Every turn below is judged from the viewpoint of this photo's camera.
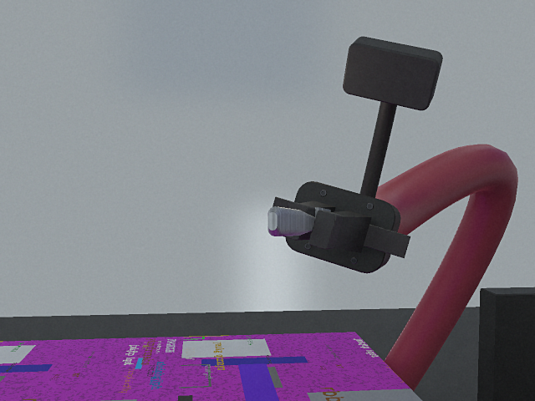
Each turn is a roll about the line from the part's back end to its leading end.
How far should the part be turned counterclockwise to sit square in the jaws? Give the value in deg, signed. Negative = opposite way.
-16

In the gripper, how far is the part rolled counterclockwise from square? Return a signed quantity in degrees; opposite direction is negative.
+16
